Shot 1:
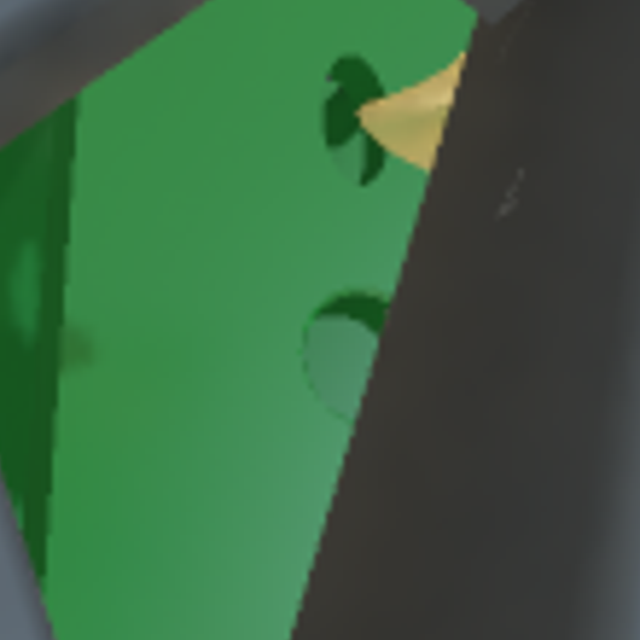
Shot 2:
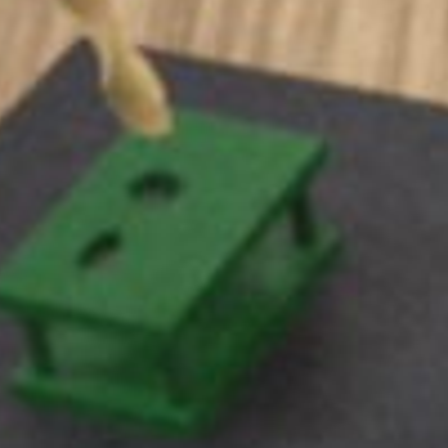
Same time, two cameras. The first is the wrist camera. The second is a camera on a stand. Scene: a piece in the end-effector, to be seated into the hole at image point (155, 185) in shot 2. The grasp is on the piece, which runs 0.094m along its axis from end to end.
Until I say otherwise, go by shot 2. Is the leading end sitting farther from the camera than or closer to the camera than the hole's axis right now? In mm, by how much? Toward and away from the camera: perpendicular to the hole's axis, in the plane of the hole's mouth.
closer, 11.3 mm
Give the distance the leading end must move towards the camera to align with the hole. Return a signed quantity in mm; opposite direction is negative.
-11.3
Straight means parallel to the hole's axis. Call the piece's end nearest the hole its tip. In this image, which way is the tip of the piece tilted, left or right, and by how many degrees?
Right, 12 degrees
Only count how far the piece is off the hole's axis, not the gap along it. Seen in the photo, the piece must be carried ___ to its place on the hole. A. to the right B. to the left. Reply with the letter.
B
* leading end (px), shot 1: [410, 139]
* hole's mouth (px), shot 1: [366, 354]
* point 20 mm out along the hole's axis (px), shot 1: [490, 252]
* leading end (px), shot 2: [149, 126]
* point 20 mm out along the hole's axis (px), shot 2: [138, 103]
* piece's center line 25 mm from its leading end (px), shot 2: [100, 25]
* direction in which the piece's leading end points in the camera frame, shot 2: [0.25, 0.66, 0.71]
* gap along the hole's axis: 21.7 mm
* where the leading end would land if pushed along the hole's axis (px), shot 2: [168, 215]
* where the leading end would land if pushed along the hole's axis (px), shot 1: [281, 256]
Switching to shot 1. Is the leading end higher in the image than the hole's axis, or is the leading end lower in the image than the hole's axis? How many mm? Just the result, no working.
higher, 11.3 mm
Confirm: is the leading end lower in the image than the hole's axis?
no
